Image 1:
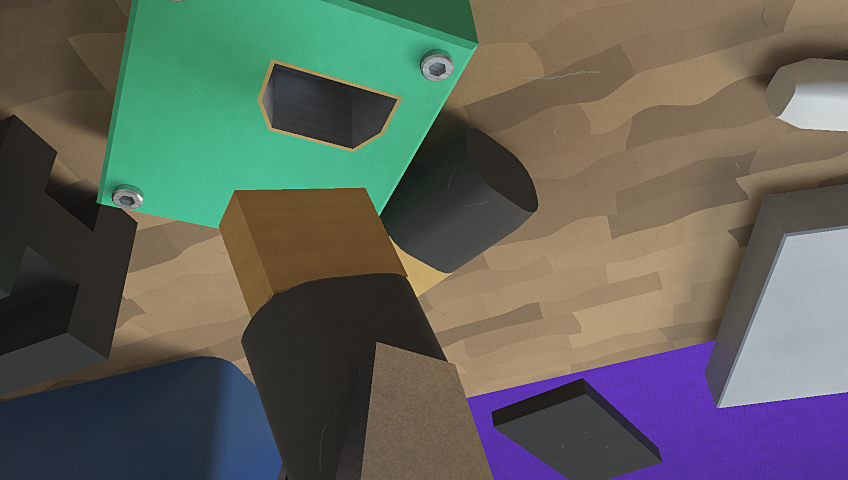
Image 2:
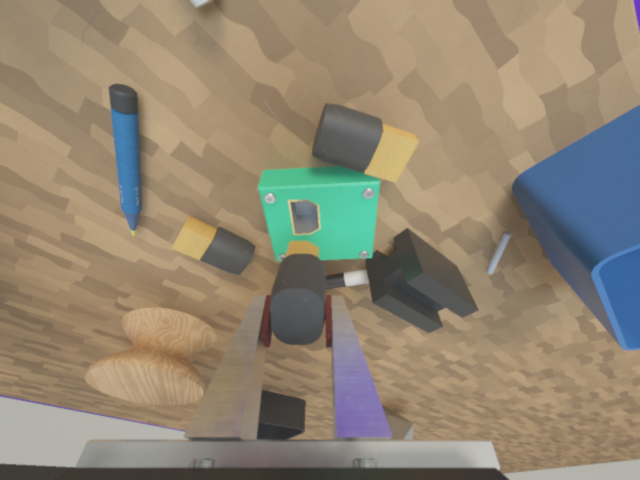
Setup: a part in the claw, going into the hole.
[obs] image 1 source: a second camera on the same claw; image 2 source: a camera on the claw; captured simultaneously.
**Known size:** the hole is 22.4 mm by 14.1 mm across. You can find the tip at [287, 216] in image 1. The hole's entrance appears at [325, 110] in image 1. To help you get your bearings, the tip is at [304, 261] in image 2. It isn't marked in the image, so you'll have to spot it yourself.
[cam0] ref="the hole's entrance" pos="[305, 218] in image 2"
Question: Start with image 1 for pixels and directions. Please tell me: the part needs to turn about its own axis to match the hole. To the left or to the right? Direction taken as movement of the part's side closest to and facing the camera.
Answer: left
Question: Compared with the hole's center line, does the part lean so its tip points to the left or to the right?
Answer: left
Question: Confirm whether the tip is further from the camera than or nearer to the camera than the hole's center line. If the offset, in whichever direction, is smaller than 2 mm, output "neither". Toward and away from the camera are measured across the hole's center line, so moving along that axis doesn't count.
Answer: neither
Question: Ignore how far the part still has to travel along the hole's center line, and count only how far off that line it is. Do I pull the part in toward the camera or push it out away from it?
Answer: Push it out away from the camera, 1.3 mm.
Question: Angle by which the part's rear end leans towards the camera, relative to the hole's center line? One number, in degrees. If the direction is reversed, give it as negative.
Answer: -7.2
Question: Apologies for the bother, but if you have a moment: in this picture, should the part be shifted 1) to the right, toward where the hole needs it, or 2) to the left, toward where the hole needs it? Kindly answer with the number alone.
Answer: 1
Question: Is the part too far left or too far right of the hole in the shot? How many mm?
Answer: Left, 5.7 mm
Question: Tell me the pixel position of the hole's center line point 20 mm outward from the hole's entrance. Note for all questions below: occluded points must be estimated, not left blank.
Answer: [324, 191]
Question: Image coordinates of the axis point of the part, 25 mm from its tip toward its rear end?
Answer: [345, 355]
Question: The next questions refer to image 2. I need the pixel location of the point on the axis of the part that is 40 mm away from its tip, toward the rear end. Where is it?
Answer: [298, 311]
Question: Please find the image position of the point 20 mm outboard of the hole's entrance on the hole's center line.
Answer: [303, 243]
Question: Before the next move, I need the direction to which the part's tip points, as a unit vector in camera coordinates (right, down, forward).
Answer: [0.01, -0.36, 0.93]
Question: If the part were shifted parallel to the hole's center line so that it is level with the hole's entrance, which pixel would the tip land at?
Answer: [306, 226]
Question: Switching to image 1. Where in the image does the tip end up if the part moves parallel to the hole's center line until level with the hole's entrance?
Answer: [292, 103]
